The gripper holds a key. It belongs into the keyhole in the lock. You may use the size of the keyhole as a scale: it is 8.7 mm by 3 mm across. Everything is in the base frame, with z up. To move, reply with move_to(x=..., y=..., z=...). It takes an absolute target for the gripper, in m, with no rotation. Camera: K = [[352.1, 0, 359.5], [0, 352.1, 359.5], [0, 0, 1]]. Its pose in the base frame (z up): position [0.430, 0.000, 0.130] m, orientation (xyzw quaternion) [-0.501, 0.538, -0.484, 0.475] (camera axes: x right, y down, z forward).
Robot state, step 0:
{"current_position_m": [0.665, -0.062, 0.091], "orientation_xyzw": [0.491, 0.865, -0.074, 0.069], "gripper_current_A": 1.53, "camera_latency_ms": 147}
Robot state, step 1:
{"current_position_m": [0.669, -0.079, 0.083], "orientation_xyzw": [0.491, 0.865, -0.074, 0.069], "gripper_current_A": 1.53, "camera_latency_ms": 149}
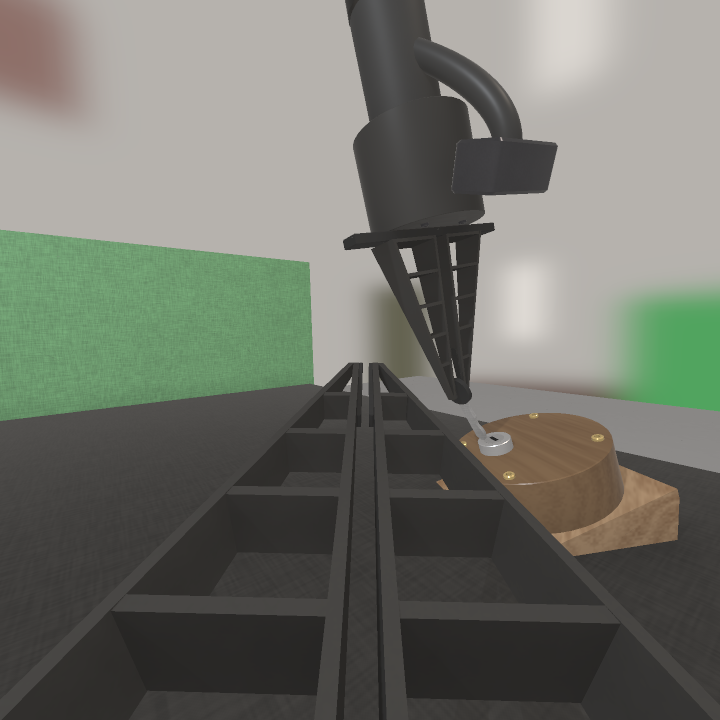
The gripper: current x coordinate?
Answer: 0.669 m
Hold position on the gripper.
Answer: move_to(x=0.669, y=-0.079, z=0.083)
